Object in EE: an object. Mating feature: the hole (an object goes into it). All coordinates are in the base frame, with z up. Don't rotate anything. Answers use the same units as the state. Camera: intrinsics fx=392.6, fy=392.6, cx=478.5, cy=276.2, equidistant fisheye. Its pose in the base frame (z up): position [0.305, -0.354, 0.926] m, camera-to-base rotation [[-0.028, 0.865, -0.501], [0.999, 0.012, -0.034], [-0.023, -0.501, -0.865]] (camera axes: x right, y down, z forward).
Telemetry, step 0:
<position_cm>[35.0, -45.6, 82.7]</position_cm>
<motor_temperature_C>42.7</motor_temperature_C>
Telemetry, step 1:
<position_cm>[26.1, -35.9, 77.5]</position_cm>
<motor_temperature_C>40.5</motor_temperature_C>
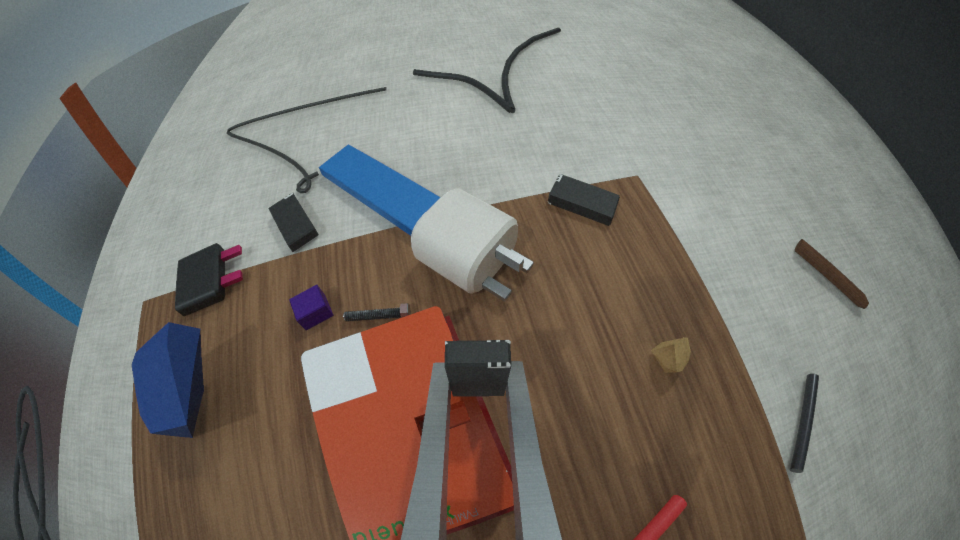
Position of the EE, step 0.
[35.0, -45.6, 82.7]
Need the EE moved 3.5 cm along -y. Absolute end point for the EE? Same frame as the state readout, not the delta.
[26.1, -39.4, 77.5]
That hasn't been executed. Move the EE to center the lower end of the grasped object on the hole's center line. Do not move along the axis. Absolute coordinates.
[27.5, -37.4, 77.5]
